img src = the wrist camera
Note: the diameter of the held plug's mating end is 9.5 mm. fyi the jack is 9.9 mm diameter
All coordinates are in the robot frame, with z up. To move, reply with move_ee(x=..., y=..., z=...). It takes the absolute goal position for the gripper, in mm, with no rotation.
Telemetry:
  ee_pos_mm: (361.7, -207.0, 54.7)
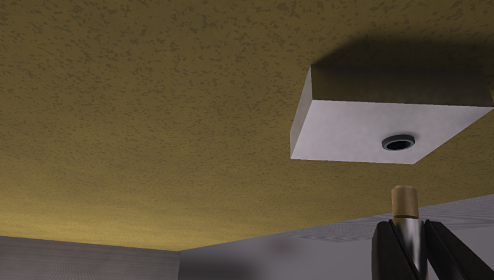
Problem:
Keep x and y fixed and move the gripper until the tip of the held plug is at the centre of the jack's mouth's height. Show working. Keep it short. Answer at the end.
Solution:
Now at (361.7, -207.0, 54.7)
Move by (0.0, 0.0, -19.2)
x: 361.7 + 0.0 = 361.7
y: -207.0 + 0.0 = -207.0
z: 54.7 - 19.2 = 35.5
So: move_ee(x=361.7, y=-207.0, z=35.5)
